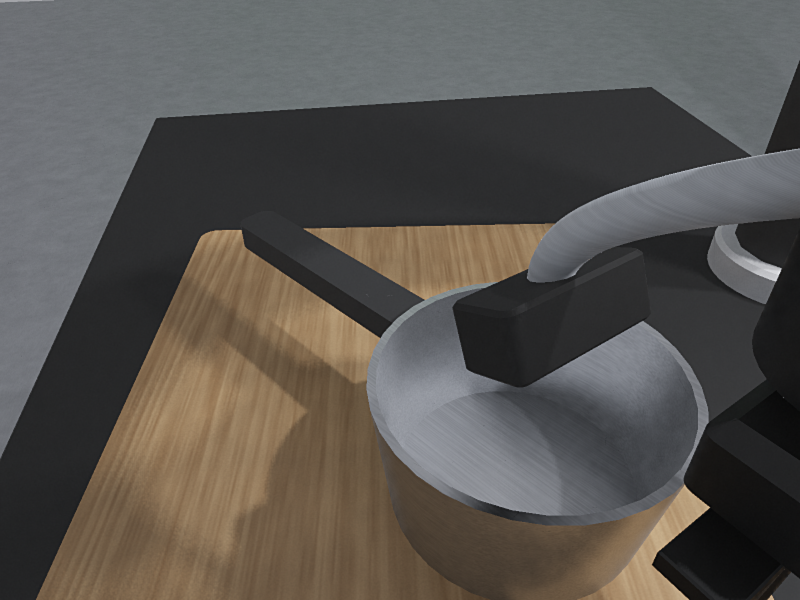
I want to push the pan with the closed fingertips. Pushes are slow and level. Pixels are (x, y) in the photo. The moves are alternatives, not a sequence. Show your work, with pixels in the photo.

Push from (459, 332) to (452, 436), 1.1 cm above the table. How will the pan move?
Center of mass: (503, 432)
Looking along the push, its line passes 2.2 cm right of the center of mass.
Pushing on the right turns it counterclockwise.
Answer: It slides, and turns counterclockwise by about 25° (seen from above).

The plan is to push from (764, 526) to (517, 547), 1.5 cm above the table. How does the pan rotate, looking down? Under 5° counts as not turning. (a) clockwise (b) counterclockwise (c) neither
Center of mass: (503, 432)
Looking along the push, its line passes 4.7 cm left of the center of mass.
Pushing on the left turns it clockwise.
Answer: a

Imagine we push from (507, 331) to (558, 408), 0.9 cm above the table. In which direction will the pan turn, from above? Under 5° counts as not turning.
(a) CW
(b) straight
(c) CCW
Center of mass: (503, 432)
Looking along the push, its line passes 3.9 cm left of the center of mass.
Pushing on the left turns it clockwise.
Answer: a

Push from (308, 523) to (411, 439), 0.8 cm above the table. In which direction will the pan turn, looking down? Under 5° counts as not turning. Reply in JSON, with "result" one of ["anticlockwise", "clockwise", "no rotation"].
Center of mass: (503, 432)
Looking along the push, its line passes 3.5 cm left of the center of mass.
Pushing on the left turns it clockwise.
Answer: {"result": "clockwise"}
